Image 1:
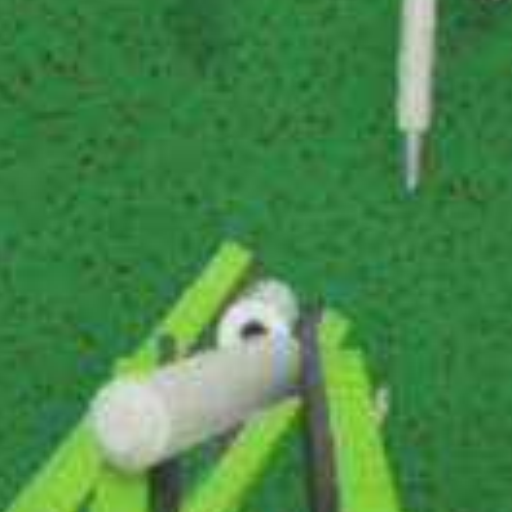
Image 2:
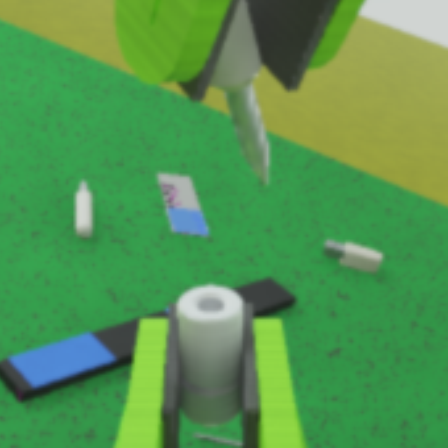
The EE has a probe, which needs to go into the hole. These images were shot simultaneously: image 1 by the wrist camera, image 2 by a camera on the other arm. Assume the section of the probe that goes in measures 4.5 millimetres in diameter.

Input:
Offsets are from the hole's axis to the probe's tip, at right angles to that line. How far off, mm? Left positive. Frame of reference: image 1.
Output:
-12.4 mm
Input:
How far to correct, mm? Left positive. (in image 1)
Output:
12.4 mm
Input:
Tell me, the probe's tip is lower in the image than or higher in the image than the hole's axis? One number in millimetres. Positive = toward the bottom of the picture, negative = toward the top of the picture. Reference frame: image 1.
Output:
-2.2
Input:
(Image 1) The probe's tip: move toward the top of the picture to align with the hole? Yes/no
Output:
no
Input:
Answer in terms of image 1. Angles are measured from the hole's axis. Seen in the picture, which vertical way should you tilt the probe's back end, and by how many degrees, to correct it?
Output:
Down, 4°
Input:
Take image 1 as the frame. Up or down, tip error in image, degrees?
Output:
Down 4°
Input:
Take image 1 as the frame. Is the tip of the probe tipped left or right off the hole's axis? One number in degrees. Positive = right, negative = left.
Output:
16
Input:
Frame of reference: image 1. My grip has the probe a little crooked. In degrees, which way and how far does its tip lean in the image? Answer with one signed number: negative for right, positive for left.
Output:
-16°
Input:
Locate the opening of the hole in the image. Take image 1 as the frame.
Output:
(253, 336)
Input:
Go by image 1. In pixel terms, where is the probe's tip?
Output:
(329, 347)
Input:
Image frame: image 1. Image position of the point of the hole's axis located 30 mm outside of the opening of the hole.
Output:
(229, 382)
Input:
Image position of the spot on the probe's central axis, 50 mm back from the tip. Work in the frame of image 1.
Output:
(172, 407)
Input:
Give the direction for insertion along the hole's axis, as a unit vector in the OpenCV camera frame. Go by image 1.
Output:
[0.10, -0.14, 0.99]
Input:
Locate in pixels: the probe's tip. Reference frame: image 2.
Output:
(265, 184)
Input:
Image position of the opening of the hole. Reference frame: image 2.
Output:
(210, 302)
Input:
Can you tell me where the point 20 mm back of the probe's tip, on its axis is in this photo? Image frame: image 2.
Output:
(233, 74)
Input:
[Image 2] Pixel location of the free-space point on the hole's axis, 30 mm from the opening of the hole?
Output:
(210, 131)
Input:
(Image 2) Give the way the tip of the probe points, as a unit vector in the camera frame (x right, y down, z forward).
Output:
[0.27, 0.76, 0.60]
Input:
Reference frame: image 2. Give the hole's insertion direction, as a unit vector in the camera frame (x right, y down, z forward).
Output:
[0.00, 0.85, 0.53]
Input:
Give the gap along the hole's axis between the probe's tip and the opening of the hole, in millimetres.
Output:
17.2 mm
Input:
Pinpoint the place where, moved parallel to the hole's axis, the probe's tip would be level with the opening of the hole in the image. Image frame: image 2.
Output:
(262, 274)
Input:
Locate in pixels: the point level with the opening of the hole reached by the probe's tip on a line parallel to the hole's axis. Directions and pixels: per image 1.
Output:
(334, 324)
